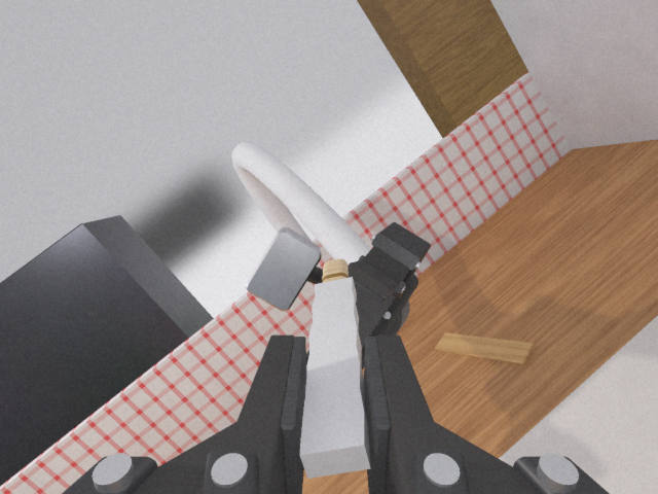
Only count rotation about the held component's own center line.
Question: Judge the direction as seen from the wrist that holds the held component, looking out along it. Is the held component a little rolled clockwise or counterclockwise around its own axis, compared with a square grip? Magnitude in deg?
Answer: 12.5 degrees counterclockwise
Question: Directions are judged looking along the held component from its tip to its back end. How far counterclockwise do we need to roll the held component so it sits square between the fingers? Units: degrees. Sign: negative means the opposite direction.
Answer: 12.5
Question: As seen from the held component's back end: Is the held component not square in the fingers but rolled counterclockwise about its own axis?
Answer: Yes
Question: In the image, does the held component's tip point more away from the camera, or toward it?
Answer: Away
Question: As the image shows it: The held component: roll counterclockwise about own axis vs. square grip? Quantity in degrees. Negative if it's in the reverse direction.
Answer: 12.5
